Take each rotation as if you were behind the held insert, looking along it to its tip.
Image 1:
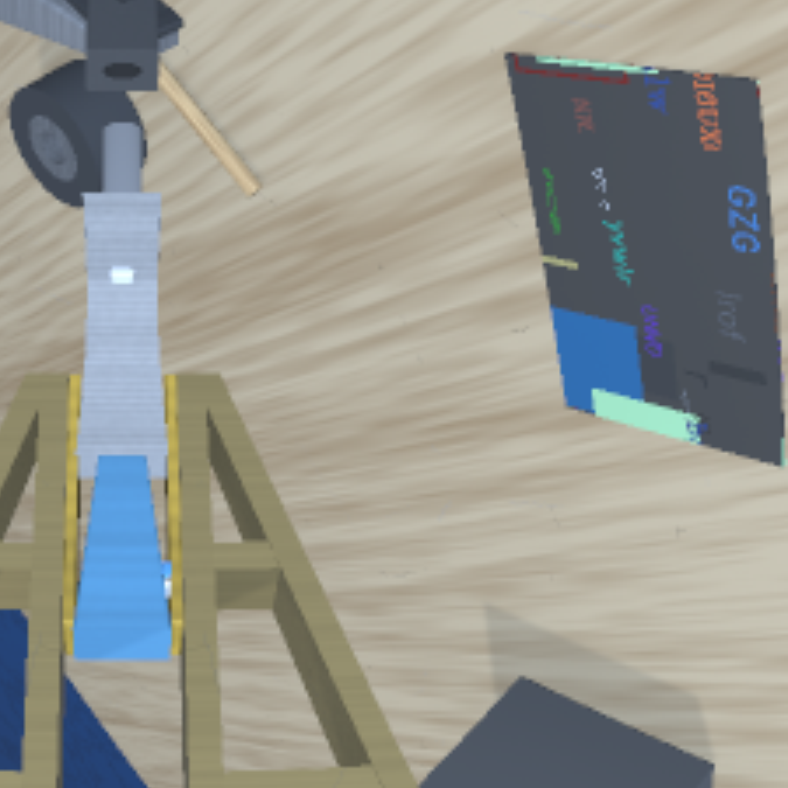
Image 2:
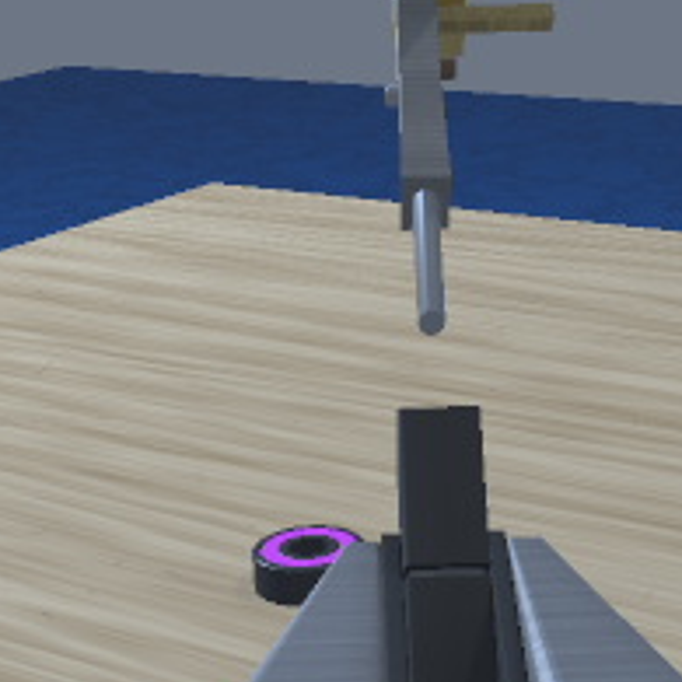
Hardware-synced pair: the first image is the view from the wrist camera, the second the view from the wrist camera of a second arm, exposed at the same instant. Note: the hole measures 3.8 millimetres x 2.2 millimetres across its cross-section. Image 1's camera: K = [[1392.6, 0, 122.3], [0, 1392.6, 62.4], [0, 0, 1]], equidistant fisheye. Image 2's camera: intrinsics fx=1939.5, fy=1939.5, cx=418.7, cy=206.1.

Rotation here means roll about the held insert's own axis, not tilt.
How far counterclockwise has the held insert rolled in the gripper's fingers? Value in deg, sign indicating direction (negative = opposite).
0
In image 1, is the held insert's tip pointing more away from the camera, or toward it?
away
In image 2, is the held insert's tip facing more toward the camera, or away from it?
toward
